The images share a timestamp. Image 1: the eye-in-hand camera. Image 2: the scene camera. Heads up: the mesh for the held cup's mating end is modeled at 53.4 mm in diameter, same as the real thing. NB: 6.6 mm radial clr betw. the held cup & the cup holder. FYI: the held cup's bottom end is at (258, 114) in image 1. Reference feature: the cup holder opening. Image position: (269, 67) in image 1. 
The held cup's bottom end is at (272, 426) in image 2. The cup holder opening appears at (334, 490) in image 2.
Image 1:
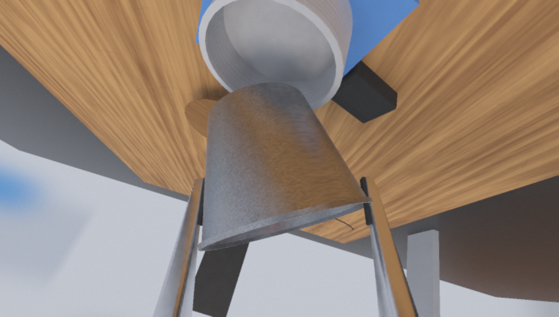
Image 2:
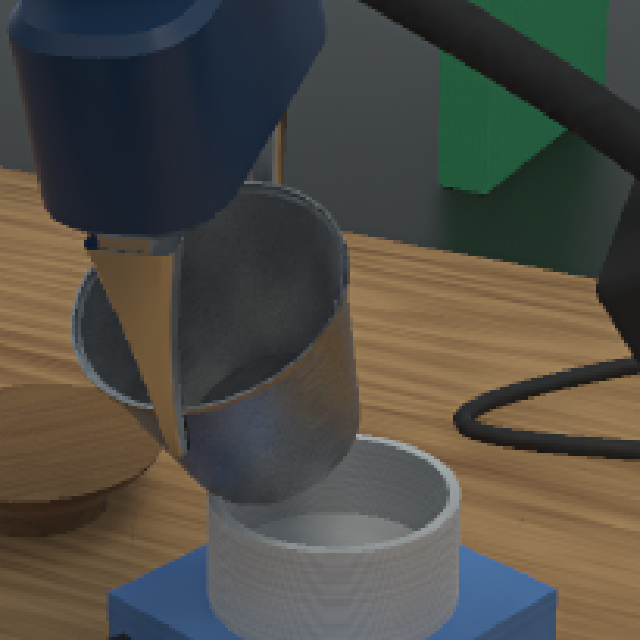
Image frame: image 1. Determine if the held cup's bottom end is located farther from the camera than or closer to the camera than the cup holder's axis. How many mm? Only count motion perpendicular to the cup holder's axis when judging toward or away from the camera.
20 mm farther
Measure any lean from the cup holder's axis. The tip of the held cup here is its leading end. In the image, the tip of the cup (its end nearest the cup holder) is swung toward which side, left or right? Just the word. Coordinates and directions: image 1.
left
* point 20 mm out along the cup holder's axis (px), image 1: (257, 97)
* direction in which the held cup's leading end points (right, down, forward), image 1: [-0.25, -0.91, 0.33]
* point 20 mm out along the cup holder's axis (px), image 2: (335, 426)
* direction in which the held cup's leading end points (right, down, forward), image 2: [0.26, 0.75, 0.61]
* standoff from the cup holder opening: 16 mm
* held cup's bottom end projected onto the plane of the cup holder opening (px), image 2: (272, 475)
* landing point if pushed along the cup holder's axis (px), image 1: (266, 93)
